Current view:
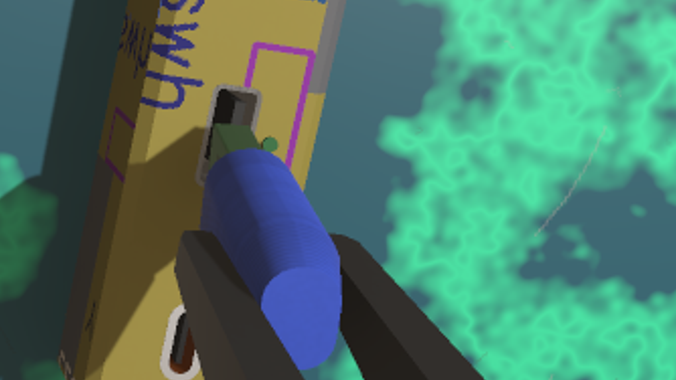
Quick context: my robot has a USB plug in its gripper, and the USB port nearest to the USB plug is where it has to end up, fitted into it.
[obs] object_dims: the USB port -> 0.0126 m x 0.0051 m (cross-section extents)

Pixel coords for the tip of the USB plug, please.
(226, 167)

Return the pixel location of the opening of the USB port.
(228, 137)

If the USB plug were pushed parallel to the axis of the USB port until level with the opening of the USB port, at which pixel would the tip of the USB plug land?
(220, 162)

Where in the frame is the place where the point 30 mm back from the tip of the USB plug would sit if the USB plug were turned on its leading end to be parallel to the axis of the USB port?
(316, 246)

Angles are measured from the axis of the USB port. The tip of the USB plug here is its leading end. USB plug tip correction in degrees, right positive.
-7

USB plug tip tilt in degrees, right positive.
7

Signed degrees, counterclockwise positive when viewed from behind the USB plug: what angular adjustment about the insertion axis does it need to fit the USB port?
-7

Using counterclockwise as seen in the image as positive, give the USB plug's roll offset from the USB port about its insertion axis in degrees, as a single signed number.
7

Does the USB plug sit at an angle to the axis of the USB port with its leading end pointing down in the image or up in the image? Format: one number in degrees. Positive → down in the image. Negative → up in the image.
-7

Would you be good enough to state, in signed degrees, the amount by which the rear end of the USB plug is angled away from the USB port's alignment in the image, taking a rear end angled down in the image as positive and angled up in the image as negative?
+7°

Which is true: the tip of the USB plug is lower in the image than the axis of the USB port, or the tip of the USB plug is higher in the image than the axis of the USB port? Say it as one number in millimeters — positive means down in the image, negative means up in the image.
3.3

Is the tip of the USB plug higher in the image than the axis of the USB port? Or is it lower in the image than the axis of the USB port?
Lower

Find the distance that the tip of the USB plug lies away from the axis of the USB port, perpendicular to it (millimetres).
3.4 mm
